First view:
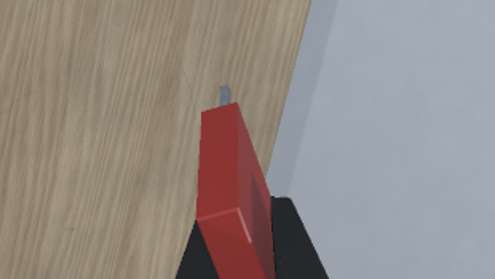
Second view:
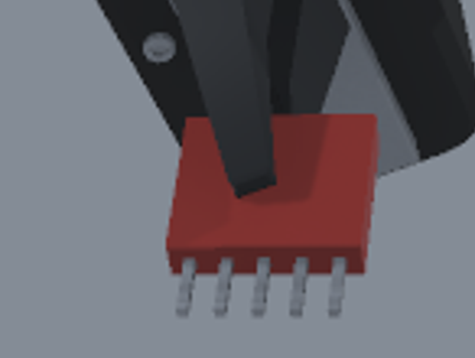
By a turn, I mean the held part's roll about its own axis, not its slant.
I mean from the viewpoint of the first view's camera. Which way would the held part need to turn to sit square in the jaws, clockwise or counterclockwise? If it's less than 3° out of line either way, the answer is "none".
clockwise

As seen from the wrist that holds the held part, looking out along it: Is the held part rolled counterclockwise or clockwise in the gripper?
counterclockwise
